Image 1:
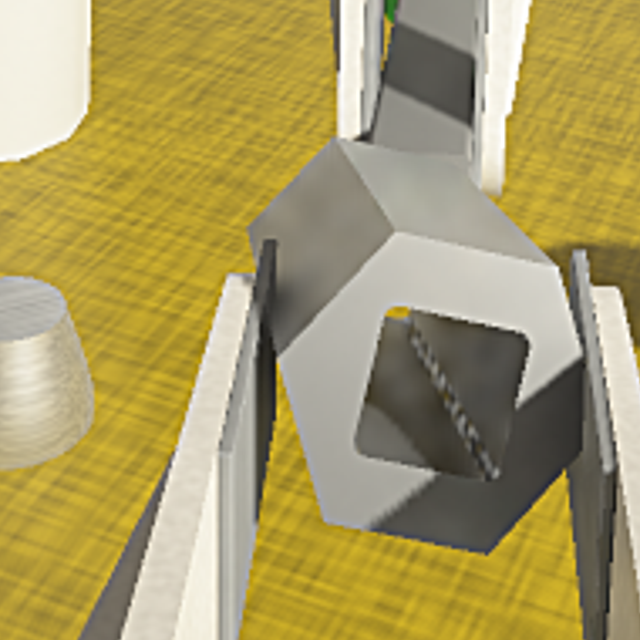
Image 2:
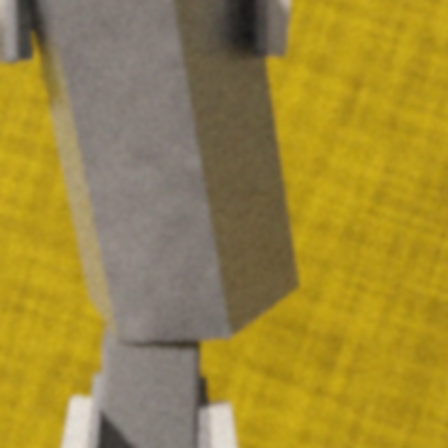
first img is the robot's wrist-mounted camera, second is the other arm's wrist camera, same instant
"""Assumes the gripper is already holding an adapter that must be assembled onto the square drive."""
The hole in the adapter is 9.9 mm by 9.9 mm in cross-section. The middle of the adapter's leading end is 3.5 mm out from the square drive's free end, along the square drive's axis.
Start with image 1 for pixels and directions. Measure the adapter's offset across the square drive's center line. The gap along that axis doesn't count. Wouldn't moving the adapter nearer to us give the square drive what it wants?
Yes
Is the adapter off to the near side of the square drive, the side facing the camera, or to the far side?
far
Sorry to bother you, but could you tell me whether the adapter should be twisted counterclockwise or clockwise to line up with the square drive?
Counterclockwise
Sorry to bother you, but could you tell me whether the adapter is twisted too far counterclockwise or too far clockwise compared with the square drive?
Clockwise
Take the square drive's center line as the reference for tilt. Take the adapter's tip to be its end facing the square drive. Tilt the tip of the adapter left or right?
Right
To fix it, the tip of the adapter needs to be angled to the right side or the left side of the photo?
It needs to be angled to the right side.
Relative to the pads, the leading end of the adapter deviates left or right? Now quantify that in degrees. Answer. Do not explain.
9 degrees left
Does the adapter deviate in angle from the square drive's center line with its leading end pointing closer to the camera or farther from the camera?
Farther
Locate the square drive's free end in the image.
[416, 201]
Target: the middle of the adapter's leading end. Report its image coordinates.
[367, 254]
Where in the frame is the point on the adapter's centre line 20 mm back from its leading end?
[397, 309]
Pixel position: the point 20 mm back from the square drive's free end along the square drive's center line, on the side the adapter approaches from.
[402, 310]
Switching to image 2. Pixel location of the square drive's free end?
[151, 336]
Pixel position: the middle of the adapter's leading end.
[192, 294]
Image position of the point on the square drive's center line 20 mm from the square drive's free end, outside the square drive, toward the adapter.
[156, 136]
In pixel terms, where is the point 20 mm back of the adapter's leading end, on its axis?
[159, 112]
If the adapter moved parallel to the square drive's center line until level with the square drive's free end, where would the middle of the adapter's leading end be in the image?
[191, 328]
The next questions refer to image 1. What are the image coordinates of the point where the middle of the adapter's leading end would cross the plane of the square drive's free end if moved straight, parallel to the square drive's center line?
[370, 236]
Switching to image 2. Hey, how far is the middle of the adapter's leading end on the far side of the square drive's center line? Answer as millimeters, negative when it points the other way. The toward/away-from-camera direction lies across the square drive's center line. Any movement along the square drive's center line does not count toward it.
3.7
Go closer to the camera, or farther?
Closer.
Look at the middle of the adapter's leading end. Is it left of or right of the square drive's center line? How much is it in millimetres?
4.0 mm right
